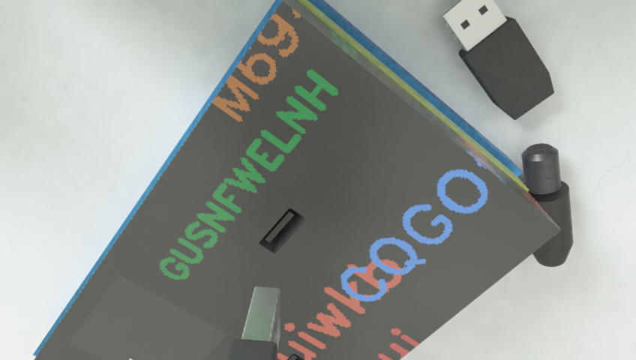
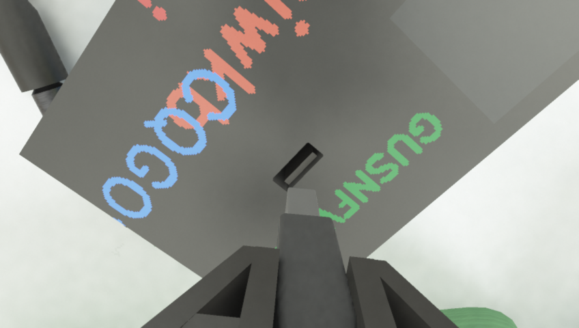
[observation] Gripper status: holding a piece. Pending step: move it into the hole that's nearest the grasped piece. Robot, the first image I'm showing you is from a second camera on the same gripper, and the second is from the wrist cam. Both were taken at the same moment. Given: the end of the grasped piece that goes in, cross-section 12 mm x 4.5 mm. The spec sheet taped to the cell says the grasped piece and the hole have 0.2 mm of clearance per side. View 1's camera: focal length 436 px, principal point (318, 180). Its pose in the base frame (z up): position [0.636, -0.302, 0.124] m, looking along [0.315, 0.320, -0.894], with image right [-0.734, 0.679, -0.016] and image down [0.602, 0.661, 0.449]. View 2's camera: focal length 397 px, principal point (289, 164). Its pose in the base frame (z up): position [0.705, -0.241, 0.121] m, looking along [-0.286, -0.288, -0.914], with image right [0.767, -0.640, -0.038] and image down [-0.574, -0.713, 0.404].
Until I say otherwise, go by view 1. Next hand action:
Tilt the piece's tail end 5° toward the camera, pivoting on its tip. Turn it 35° clockwise, as seen from its tail end. Shift the piece 1 mm toward the camera. Then guide it straight in.
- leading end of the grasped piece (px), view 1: (268, 310)
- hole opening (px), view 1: (282, 231)
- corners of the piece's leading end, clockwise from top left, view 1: (254, 285), (280, 287), (280, 334), (256, 332)
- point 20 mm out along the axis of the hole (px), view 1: (272, 290)
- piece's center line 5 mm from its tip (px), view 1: (263, 333)
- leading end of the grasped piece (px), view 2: (297, 221)
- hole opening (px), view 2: (297, 167)
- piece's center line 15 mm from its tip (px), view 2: (301, 275)
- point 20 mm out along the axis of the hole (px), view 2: (295, 214)
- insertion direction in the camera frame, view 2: [0.04, -0.40, 0.91]
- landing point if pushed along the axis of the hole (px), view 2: (299, 163)
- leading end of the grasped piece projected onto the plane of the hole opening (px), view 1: (280, 235)
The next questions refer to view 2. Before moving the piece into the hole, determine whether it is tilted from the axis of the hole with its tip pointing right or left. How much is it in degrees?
3° left
